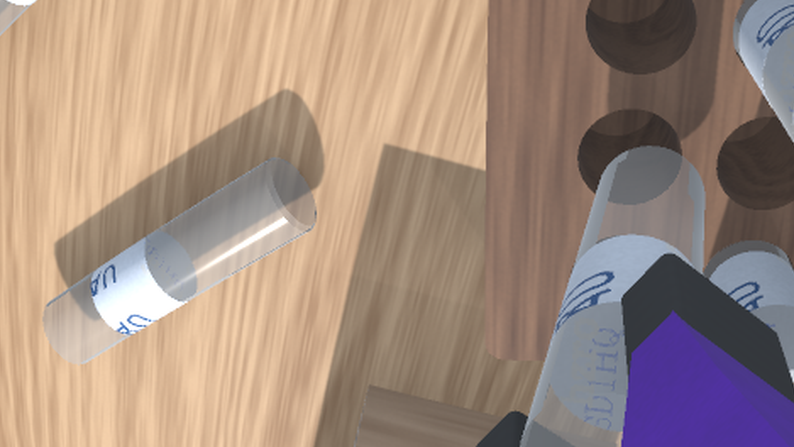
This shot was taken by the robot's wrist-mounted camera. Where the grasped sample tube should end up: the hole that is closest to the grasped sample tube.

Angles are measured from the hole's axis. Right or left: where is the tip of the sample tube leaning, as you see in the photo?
right

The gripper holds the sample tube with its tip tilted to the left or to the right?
The tip is tilted to the right.

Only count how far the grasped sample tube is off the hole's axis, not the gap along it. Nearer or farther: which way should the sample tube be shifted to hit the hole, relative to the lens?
Nearer

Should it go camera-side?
Yes.

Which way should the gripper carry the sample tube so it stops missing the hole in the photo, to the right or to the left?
It should carry it to the left.

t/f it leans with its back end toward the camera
true

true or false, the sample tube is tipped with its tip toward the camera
false
